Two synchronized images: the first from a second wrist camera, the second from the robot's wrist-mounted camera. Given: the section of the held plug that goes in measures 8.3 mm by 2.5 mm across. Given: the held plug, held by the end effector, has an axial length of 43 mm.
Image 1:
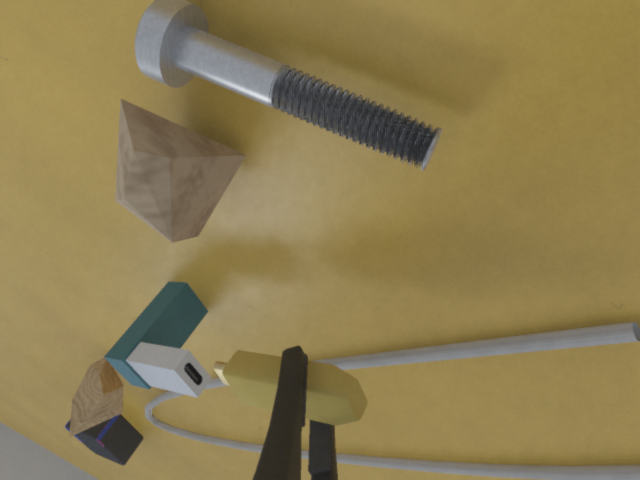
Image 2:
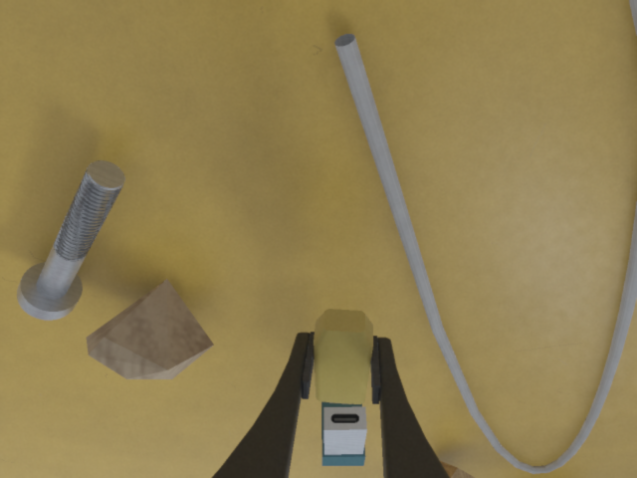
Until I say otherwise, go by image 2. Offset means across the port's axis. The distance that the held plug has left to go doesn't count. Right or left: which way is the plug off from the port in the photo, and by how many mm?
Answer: Left, 2 mm
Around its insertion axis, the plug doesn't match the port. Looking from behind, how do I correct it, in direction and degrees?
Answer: Counter-clockwise by 5°
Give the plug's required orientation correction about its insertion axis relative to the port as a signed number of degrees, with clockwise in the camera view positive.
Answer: -5°
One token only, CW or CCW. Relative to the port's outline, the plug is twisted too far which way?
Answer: CW
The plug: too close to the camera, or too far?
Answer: Too far
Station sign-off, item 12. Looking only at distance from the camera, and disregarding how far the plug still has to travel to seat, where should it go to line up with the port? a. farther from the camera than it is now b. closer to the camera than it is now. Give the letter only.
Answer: b
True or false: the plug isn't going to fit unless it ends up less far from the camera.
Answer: True
